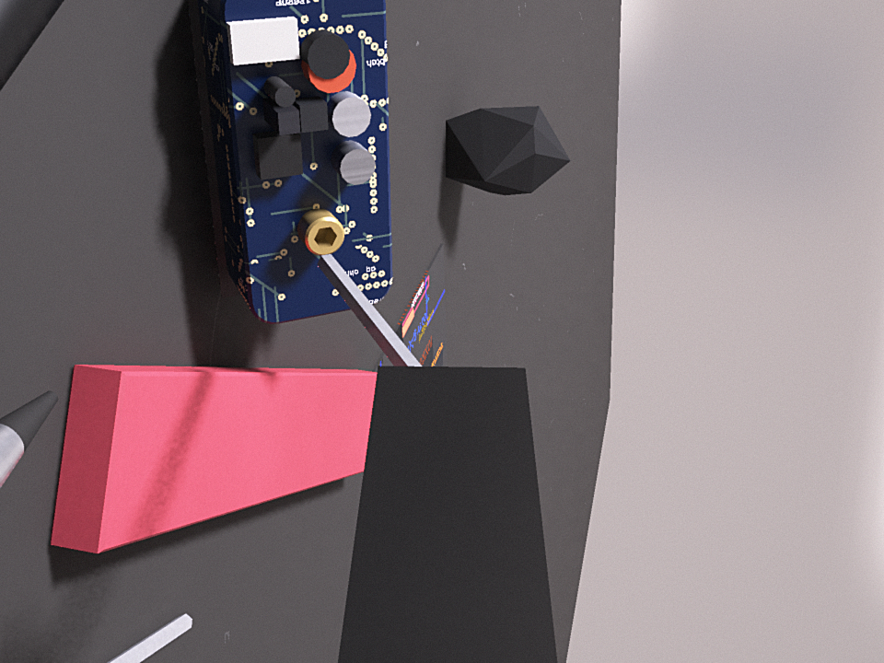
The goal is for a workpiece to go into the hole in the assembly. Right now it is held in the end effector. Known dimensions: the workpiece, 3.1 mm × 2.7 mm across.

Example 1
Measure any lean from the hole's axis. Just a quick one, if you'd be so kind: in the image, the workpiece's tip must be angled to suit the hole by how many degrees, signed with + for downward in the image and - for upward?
-2°

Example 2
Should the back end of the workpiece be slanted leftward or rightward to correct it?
It should be slanted rightward.

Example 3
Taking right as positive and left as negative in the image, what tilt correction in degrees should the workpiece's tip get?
-2°

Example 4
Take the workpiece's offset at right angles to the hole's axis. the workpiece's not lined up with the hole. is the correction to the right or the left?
to the right

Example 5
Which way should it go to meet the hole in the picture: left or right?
Right

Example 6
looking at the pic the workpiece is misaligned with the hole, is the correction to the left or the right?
to the right
